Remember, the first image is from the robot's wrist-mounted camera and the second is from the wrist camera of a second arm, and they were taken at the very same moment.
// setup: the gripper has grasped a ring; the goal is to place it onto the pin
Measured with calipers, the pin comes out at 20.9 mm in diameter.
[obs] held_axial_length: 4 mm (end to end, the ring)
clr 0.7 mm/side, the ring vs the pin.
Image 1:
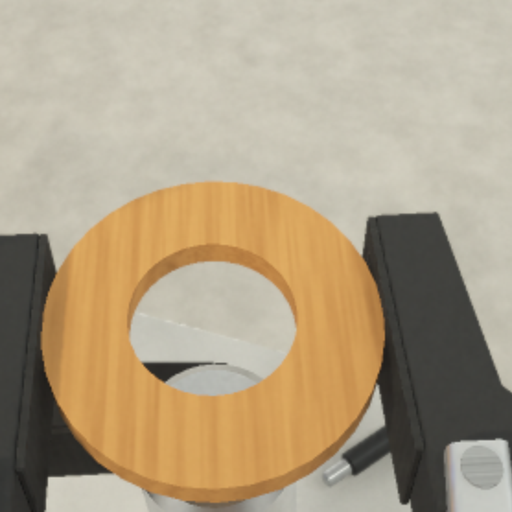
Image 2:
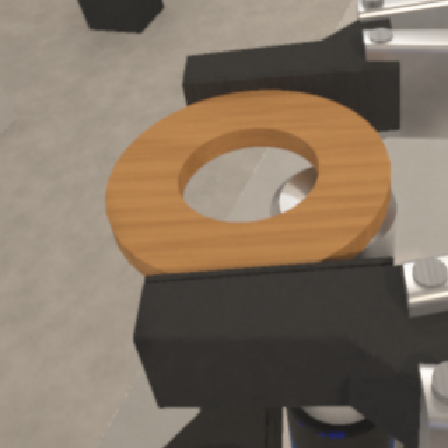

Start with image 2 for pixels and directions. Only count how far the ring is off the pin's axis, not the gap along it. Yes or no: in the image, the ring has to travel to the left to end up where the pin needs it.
No
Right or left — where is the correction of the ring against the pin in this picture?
Right
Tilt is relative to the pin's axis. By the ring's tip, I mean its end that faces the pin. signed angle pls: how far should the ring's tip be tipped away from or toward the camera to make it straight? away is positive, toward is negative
+2°
